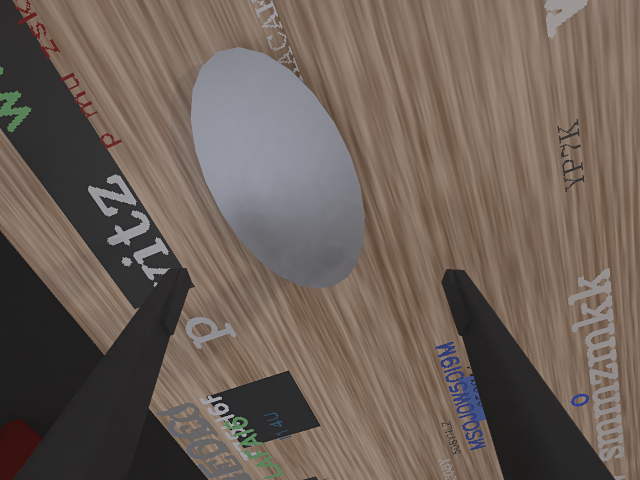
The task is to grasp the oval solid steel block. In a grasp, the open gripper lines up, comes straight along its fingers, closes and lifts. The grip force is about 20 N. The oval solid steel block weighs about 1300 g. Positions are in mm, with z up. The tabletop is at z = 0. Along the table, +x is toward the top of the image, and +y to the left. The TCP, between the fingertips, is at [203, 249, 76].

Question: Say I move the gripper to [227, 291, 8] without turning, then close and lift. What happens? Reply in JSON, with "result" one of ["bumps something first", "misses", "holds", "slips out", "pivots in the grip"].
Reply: {"result": "bumps something first"}

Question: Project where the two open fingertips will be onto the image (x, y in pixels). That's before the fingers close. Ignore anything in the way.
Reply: [147, 173] and [331, 174]

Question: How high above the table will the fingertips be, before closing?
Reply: 8 mm

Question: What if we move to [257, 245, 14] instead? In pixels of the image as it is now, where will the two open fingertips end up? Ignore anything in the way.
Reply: [224, 116] and [425, 117]
